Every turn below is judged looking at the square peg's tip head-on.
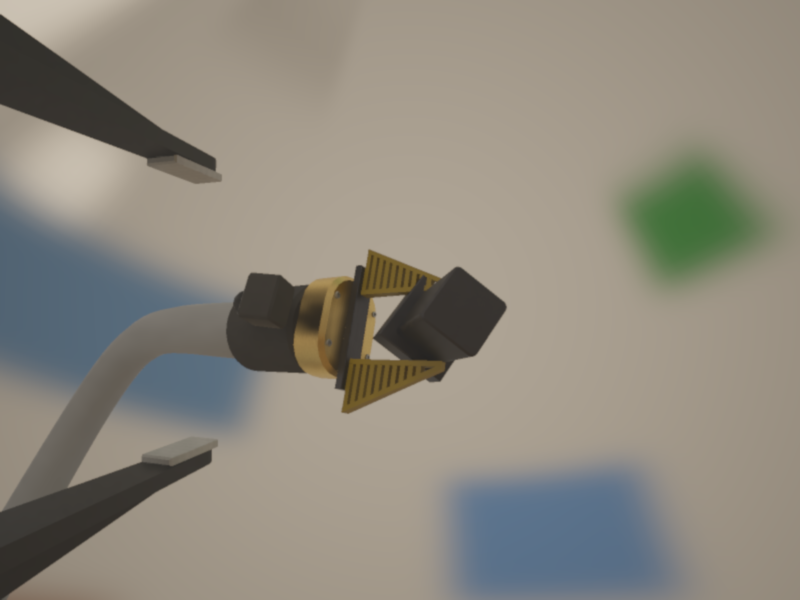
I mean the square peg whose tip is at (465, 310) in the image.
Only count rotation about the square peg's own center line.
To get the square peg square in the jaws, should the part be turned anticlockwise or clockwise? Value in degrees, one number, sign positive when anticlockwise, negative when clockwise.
28
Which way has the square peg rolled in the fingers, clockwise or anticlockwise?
clockwise
